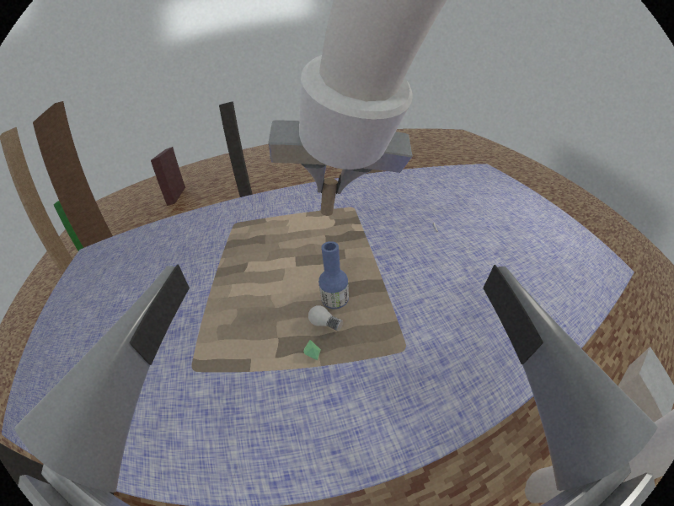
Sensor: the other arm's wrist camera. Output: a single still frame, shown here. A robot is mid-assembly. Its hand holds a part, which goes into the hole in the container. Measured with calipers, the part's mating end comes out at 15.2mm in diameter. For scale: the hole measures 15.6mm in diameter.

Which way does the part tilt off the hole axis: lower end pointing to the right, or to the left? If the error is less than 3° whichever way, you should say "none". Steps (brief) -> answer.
Lower end at (326, 212)
30 mm back along its center line: (329, 190)
If it were straight, that would be at (324, 189)
The difference has a component of 4.7 px to the right
At about 0.91 px/mm, that's 4.7 / 0.91 = 5.2 mm
Its back end leans asin(5.2 / 30) = 10° that way, so its lower end points to the left
So: Left

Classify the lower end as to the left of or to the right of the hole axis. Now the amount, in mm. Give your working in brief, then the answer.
Lower end at (326, 212), hole at (329, 246)
Gap along the axis ≈ 51.0 mm
Pushed straight in, it lands at (329, 246)
Its miss has a component of 0.0 px to the right
Scale that way ≈ 0.77 px/mm
Offset = 0.0 / 0.77 = 0.0 mm
So: 0.0 mm

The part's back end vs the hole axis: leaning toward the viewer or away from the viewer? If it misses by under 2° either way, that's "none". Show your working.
If it were straight, the part would be seen about 61° from end-on
It's seen about 56° from end-on
Its back end leans 61 - 56 = 5° toward the viewer, so its lower end points away from the viewer
So: Toward

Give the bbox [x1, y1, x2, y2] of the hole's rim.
[324, 243, 335, 250]

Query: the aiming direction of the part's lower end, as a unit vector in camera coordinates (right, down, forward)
[-0.12, 0.72, 0.69]

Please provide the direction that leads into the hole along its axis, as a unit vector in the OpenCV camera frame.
[0.06, 0.77, 0.63]
